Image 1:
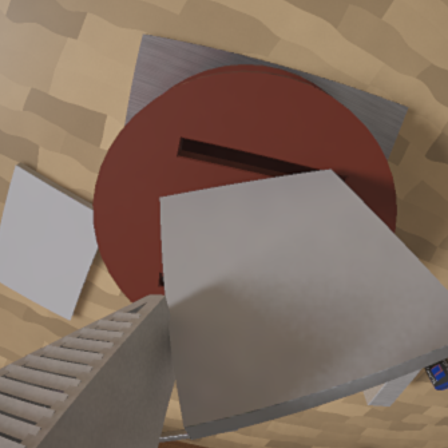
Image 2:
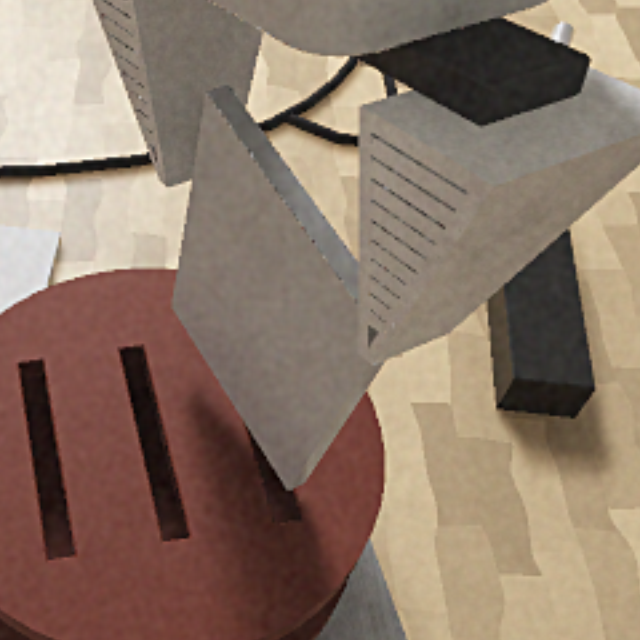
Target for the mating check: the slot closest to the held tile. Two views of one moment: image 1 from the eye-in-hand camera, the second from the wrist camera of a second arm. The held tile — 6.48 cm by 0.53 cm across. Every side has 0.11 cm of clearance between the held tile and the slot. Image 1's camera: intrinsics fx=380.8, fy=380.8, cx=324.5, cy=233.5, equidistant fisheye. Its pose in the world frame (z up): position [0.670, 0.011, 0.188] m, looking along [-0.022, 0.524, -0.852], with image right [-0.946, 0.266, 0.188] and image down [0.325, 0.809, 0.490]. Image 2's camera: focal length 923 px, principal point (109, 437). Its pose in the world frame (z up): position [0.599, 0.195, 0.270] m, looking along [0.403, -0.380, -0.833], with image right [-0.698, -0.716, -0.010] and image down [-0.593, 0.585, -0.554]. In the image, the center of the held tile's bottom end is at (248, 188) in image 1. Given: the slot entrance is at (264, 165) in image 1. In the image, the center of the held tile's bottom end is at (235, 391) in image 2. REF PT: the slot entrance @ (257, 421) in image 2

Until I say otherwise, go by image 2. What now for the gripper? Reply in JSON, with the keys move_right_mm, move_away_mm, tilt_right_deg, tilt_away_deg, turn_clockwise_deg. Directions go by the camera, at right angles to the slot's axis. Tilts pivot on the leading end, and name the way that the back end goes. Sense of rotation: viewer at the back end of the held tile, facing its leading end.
{"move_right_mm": 7.9, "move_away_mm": -1.7, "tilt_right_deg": -4, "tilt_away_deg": 11, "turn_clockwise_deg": 18}
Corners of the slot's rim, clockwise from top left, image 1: (181, 137), (347, 177), (341, 193), (177, 156)
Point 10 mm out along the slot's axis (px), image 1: (265, 174)
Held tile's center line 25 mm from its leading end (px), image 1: (265, 222)
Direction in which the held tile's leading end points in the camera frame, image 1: [-0.38, -0.53, 0.76]
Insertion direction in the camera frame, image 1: [-0.19, -0.49, 0.85]
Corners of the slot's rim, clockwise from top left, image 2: (218, 335), (241, 332), (302, 518), (276, 522)
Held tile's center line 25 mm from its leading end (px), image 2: (249, 351)
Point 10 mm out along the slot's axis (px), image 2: (262, 400)
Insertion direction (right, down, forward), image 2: [0.01, 0.55, 0.83]
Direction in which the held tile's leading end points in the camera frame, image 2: [-0.02, 0.37, 0.93]
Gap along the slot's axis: 9.6 mm
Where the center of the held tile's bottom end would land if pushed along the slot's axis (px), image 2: (231, 411)
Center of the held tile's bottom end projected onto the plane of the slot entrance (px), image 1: (248, 178)
